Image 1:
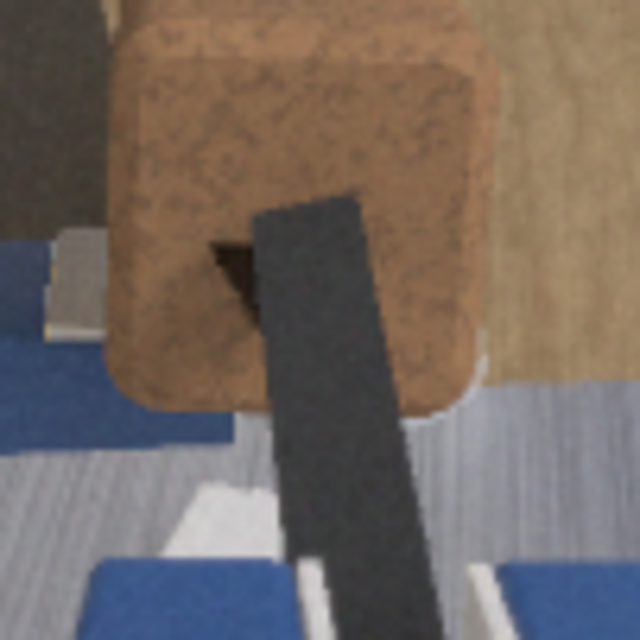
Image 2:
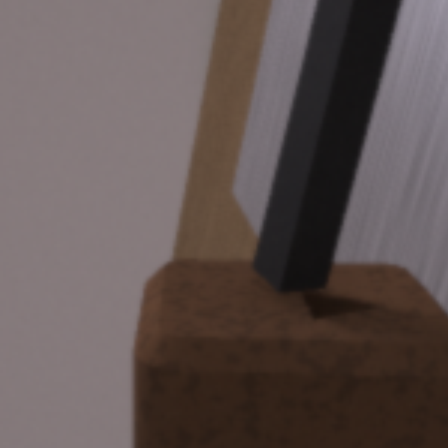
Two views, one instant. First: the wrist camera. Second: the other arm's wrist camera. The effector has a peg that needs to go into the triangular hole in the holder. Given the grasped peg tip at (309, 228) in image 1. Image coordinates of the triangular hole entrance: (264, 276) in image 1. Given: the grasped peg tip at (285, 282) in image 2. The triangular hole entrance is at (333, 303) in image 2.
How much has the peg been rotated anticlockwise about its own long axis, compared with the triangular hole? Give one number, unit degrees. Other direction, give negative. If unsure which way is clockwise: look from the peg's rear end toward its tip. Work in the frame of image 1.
15

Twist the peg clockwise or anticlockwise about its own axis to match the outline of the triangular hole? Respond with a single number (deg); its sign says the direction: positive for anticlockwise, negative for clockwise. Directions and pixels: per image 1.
-15

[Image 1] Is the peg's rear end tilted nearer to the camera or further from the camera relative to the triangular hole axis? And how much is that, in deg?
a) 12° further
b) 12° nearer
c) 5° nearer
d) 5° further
a

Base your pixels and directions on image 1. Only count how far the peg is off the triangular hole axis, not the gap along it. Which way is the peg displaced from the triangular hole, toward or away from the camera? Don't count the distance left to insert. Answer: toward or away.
toward

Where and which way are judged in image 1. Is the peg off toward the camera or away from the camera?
toward the camera
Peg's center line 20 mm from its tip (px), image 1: (338, 425)
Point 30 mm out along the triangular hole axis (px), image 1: (295, 512)
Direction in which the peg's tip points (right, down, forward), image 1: [0.01, -0.47, 0.88]
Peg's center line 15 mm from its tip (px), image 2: (325, 124)
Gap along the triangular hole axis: 1 mm
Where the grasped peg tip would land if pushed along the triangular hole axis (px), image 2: (284, 293)
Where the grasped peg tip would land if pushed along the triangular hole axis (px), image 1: (308, 222)
